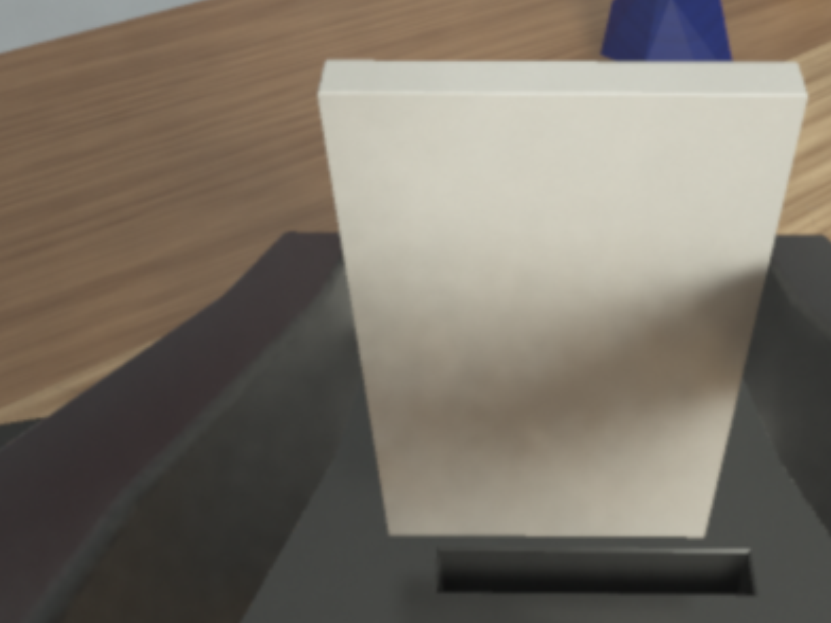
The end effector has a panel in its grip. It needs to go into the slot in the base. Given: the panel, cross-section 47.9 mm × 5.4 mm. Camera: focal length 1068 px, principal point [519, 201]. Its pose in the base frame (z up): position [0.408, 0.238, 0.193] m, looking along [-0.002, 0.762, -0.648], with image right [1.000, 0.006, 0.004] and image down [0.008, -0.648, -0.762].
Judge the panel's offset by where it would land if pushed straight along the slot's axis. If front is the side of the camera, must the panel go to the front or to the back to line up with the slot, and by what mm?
To the front, 2 mm.
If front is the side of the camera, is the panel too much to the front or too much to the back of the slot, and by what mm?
Too much to the back, 2 mm.
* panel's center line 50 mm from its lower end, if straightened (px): [554, 290]
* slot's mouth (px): [594, 570]
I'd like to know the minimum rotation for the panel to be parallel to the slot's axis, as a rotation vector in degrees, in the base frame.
[-3, 0, 0]
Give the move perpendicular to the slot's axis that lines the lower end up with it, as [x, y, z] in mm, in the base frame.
[7.9, -2.3, 0.0]
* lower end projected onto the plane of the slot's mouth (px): [544, 557]
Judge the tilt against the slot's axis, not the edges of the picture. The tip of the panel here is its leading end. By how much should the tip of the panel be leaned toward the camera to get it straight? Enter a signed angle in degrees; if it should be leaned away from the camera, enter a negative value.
3°
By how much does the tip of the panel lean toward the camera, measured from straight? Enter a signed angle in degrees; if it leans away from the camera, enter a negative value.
-3°
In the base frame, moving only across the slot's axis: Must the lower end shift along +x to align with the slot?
yes
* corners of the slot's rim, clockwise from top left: [439, 549], [747, 551], [755, 593], [436, 590]
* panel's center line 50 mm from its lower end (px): [553, 307]
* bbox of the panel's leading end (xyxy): [389, 503, 703, 537]
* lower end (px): [546, 520]
